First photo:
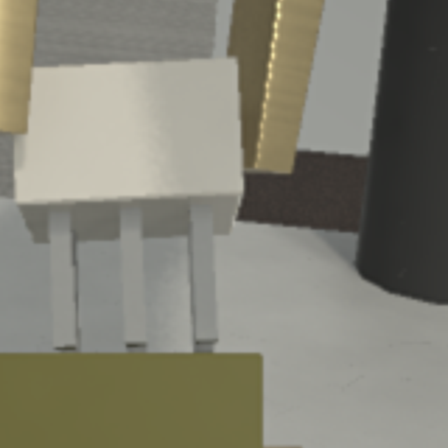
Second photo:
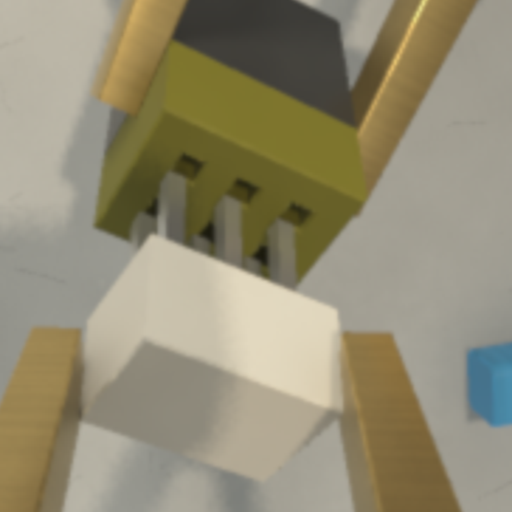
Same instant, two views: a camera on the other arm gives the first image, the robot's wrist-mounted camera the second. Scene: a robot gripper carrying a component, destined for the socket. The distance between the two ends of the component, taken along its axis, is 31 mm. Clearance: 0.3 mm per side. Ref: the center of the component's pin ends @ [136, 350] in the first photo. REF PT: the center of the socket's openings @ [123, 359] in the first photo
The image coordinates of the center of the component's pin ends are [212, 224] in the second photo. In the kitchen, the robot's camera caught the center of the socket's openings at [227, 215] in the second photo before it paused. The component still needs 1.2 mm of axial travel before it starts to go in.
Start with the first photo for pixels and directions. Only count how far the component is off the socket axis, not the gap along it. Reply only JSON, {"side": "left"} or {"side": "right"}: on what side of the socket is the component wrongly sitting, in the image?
{"side": "right"}
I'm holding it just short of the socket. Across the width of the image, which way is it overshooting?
To the right.
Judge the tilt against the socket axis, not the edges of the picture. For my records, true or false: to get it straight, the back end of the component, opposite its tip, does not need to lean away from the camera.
True
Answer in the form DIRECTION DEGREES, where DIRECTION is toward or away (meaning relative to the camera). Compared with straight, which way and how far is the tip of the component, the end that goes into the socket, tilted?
toward 4
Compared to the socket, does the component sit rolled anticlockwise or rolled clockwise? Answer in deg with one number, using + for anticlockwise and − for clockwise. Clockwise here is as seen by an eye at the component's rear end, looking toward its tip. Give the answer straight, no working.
-2
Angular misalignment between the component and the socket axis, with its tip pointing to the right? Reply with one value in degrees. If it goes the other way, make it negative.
2
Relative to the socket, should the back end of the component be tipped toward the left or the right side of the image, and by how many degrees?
Toward the right side, 2 degrees
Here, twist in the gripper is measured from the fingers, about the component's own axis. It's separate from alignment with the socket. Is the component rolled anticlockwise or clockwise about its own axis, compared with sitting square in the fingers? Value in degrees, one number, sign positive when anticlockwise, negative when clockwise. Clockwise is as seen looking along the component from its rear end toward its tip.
-29
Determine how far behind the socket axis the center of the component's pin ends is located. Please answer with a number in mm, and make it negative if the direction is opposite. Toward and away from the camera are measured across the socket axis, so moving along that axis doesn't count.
1.4
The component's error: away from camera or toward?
Away from the camera.
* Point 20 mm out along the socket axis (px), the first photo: [123, 186]
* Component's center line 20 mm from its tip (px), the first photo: [129, 182]
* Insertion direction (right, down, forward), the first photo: [0.00, 1.00, 0.01]
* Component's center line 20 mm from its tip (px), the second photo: [210, 342]
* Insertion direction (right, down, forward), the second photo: [0.04, -0.70, 0.72]
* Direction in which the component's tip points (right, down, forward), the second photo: [0.03, -0.76, 0.65]
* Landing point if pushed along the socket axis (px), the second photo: [212, 218]
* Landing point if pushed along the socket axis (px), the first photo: [136, 360]
